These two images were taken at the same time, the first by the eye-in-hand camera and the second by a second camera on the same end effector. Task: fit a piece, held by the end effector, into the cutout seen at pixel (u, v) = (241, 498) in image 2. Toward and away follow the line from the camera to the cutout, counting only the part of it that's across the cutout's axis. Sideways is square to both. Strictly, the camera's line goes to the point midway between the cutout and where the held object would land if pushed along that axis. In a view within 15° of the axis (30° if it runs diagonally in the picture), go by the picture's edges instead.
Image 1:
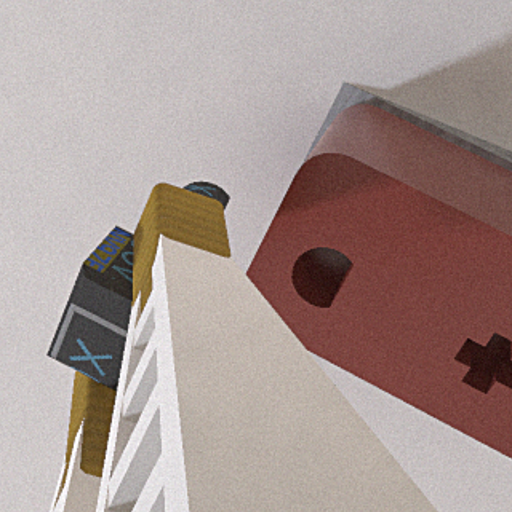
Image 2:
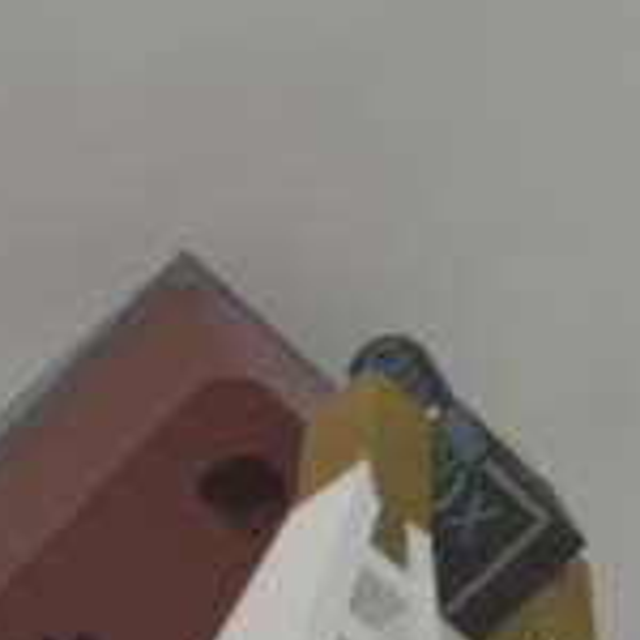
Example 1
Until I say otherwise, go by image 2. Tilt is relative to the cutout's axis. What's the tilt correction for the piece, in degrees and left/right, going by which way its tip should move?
3° left
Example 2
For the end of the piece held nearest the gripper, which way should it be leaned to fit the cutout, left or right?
right
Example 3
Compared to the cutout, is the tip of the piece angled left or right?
Right.
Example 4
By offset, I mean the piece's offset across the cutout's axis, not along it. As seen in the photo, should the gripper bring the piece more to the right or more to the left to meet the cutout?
It should bring it more to the left.
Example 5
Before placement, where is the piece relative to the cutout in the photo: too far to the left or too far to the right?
It's too far to the right.
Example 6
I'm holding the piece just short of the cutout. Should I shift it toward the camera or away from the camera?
I should shift it away from the camera.
